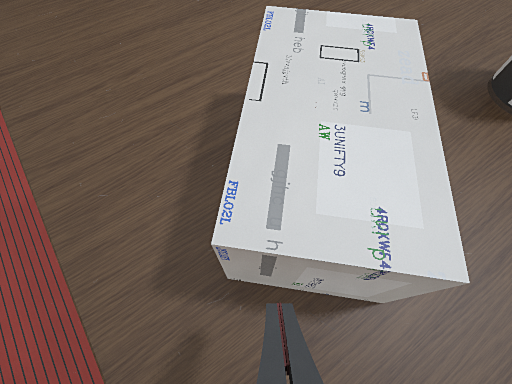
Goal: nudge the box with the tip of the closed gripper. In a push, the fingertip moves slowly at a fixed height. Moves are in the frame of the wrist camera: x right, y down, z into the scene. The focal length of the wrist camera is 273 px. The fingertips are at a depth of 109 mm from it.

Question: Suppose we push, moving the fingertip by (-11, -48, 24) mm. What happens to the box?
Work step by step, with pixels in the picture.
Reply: The push goes from (278, 307) to (251, 188).
In the picture, it goes mostly up.
The center of mass is at (322, 149). Projected to the push's height, it's at (335, 115).
The push's line passes left of the center of mass.
Pushing up, left of the center of mass, turns it clockwise.
Answer: It slides, and turns clockwise by about 10° (seen from above).
